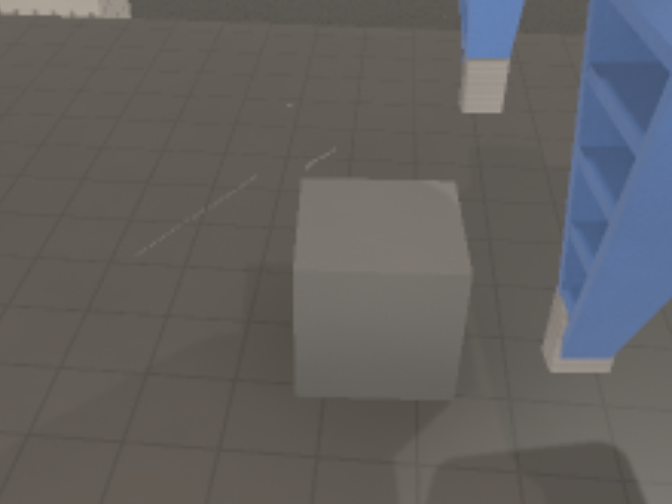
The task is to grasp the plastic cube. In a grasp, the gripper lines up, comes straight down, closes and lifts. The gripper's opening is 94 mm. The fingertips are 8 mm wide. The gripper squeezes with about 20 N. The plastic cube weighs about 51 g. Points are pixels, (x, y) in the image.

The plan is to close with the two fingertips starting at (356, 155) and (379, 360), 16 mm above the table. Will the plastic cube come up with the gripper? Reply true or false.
true
